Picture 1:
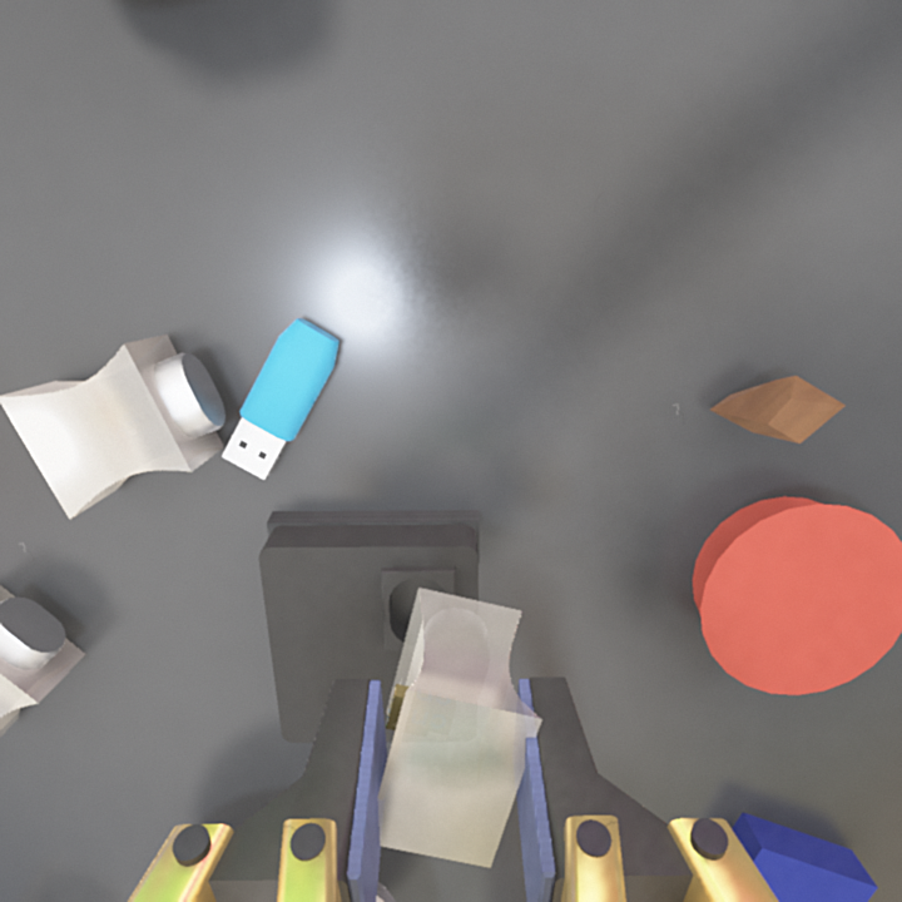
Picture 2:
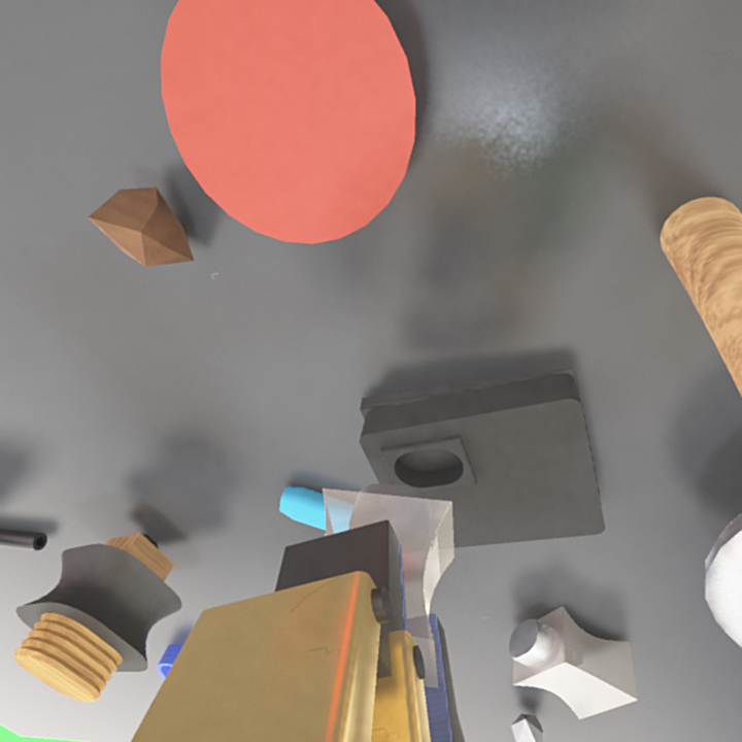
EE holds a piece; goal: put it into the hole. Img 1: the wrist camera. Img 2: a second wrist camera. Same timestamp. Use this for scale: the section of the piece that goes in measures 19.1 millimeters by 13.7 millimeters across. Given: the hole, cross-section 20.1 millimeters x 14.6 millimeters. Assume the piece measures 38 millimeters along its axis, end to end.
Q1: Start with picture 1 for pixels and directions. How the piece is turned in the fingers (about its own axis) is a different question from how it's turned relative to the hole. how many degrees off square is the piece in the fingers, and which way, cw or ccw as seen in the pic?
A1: 14.3° cw

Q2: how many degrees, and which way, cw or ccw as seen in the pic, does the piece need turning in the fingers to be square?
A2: 14.3° ccw

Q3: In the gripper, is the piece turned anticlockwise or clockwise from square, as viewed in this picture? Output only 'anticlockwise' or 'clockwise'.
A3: clockwise

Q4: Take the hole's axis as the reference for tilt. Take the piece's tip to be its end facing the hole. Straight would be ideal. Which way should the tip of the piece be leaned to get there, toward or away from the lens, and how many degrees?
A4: Toward the lens, 4.2°

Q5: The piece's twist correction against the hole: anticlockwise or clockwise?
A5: The twist correction is anticlockwise.

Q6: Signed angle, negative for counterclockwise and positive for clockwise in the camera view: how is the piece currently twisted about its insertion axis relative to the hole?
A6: 14.2°

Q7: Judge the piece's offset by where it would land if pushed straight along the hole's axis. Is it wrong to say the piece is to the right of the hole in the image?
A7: No

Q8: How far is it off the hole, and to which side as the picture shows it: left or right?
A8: 7.9 mm to the right

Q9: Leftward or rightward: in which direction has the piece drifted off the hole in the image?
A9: Rightward

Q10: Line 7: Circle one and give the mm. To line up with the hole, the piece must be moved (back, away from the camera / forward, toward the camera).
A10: Back, away from the camera, 5.3 mm

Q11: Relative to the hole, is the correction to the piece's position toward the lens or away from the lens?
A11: Away from the lens

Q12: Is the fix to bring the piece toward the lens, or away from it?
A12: Away from the lens, 5.3 mm.
